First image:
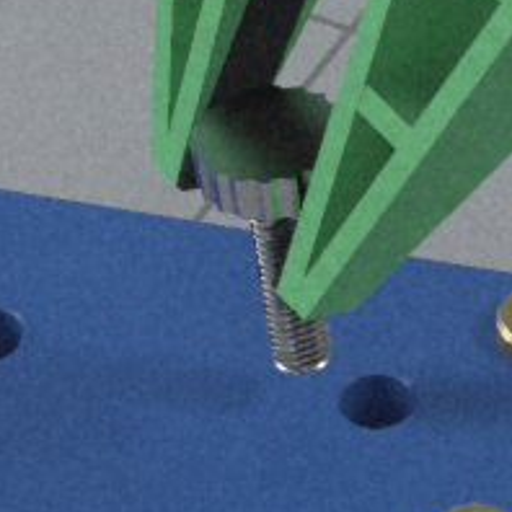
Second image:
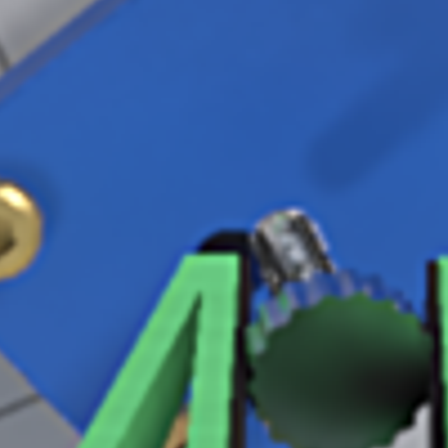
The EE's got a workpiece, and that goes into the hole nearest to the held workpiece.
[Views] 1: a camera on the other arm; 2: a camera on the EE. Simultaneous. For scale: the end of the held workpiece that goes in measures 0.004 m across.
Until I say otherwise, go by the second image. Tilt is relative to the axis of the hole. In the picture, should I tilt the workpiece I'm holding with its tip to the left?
No
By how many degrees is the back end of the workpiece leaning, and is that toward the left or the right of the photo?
6°, toward the right.
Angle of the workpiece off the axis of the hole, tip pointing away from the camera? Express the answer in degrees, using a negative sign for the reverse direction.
-1
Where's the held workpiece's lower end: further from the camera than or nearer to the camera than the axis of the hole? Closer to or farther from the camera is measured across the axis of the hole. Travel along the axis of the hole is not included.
nearer
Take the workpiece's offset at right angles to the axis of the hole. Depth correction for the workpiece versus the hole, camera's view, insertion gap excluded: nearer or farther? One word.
farther
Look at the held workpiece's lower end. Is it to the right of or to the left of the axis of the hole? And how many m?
right, 0.0033 m
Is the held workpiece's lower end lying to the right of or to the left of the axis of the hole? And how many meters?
right, 0.0033 m
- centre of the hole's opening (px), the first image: (376, 399)
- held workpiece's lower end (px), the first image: (302, 355)
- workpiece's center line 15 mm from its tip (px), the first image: (275, 172)
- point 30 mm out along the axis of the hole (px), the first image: (359, 52)
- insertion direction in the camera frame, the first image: [-0.02, 0.62, 0.78]
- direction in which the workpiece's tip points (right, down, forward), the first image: [0.05, 0.69, 0.72]
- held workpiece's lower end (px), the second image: (284, 238)
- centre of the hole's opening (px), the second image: (231, 267)
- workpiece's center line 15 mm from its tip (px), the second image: (332, 352)
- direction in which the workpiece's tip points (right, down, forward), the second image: [-0.17, -0.36, 0.92]
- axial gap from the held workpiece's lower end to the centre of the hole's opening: 0.0041 m
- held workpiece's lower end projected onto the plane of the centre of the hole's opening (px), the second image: (280, 212)
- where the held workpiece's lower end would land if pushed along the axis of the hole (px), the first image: (305, 397)
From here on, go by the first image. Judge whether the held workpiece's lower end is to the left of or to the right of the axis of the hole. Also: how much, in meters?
left, 0.0046 m
